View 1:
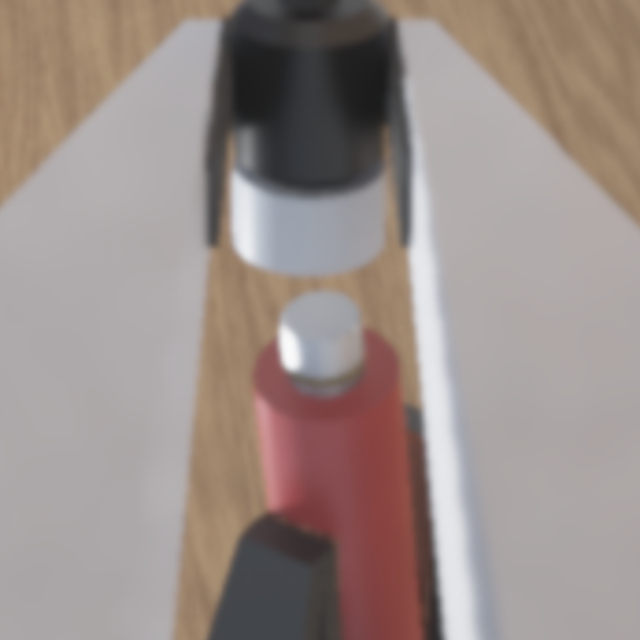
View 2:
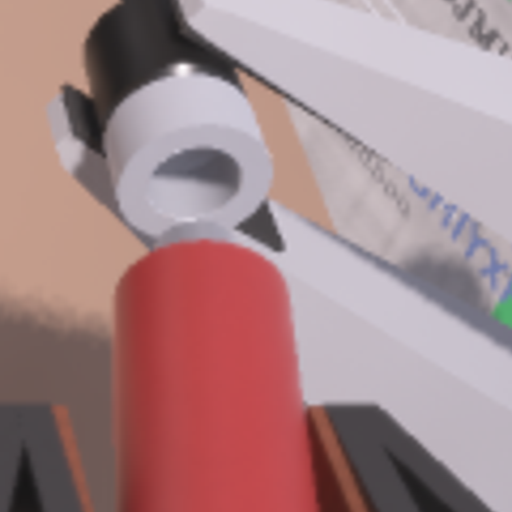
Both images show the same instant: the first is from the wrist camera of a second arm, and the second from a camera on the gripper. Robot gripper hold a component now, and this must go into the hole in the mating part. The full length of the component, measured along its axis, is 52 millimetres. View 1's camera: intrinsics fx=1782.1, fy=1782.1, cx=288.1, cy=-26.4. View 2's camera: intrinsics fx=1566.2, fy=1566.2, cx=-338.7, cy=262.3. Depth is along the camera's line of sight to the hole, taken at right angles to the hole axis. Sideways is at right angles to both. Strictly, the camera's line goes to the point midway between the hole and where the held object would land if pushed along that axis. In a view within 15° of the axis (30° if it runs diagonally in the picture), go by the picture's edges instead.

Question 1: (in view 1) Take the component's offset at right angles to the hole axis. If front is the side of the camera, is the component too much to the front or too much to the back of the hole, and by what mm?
Too much to the back, 1.3 mm.
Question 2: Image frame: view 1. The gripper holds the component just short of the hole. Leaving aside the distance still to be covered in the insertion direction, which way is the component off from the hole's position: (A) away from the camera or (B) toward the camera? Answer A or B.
A
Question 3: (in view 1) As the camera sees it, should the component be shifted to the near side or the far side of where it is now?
the near side
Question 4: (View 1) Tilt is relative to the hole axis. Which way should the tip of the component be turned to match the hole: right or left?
Right
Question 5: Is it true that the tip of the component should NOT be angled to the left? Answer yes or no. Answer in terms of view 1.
yes
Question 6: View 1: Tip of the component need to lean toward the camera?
No
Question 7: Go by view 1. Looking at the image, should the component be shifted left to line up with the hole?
Yes
